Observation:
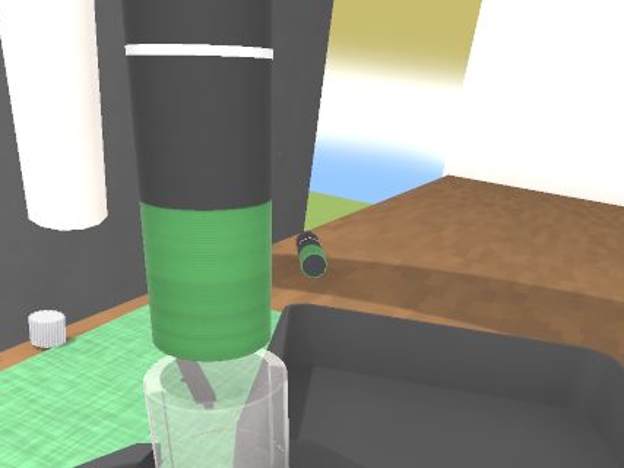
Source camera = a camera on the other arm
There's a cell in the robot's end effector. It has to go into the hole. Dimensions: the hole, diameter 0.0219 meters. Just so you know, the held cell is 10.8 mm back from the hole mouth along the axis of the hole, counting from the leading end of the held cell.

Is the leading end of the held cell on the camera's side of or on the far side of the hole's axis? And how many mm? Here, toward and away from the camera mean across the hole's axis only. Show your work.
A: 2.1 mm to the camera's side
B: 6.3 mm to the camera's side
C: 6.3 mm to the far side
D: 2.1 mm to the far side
Tip at (212, 336), hole at (215, 372)
Gap along the axis ≈ 10.8 mm
Pushed straight in, it lands at (216, 388)
Its miss has a component of 16.0 px towards the camera
Scale that way ≈ 2.53 px/mm
Offset = 16.0 / 2.53 = 6.3 mm
Answer: B
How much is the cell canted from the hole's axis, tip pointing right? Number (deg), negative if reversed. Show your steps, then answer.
Tip at (212, 336)
50 mm back along its center line: (198, 12)
If it were straight, that would be at (185, 12)
The difference has a component of 13.7 px right
At about 7.2 px/mm, that's 13.7 / 7.2 = 1.9 mm
Its rear end leans asin(1.9 / 50) = 2° that way, so its tip points left
Answer: -2
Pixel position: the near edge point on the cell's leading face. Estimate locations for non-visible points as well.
(214, 363)
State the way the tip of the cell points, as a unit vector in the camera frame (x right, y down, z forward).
[-0.02, 0.90, 0.44]
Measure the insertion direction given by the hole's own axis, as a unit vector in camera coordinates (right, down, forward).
[0.02, 0.89, 0.45]
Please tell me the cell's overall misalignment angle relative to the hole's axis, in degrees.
2°
